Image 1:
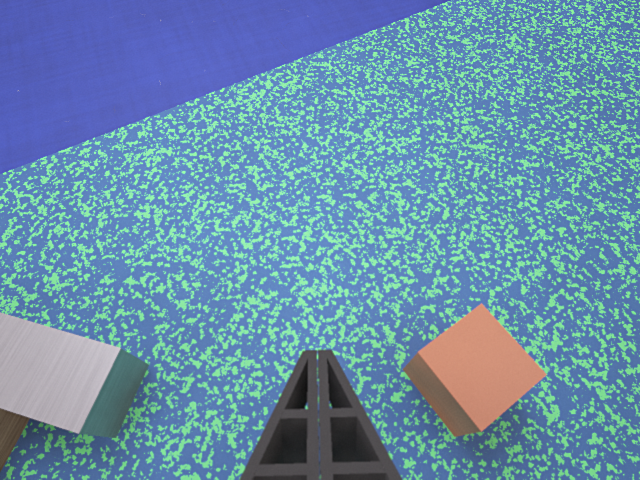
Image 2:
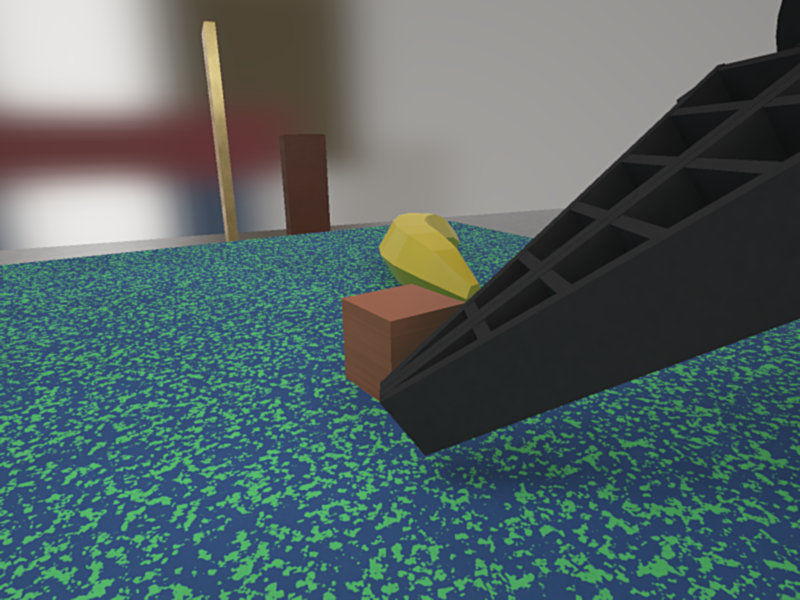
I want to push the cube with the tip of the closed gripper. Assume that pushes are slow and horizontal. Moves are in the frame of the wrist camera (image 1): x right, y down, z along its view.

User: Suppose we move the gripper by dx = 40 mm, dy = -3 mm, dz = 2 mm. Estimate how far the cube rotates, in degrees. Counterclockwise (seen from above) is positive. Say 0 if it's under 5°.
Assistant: -20
